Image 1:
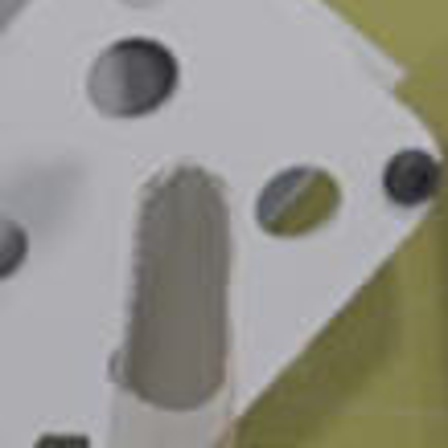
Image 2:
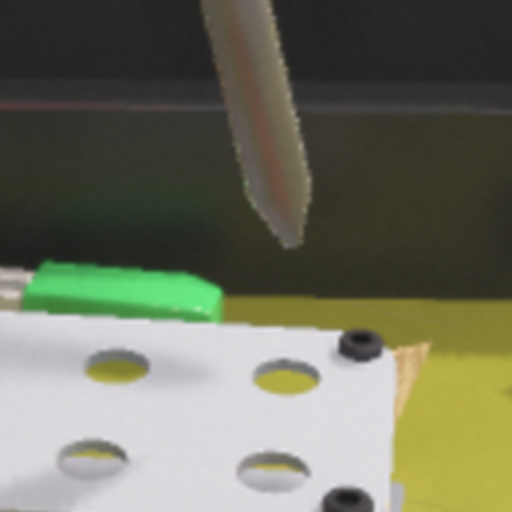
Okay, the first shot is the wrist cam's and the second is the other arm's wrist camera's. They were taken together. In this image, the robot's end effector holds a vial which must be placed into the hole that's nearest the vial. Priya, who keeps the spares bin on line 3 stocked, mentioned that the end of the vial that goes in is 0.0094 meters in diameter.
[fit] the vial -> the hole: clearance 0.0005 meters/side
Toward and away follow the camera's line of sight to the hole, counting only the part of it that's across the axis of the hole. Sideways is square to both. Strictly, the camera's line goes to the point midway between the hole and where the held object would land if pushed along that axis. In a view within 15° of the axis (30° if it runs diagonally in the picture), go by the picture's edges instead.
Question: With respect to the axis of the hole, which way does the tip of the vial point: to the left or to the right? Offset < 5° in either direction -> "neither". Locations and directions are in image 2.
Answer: Right
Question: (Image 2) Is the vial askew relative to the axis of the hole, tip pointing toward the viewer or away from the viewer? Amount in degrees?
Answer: Toward, 10°
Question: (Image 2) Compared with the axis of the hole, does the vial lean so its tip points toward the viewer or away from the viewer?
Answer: Toward
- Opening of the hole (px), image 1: (134, 81)
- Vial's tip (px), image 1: (190, 164)
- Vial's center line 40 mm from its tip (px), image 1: (172, 425)
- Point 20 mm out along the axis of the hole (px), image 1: (178, 158)
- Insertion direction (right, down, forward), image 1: [-0.27, -0.35, 0.90]
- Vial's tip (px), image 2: (292, 245)
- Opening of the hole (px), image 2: (285, 377)
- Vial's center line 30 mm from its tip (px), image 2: (246, 49)
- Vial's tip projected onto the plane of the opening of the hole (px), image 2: (289, 377)
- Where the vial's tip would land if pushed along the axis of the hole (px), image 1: (139, 78)
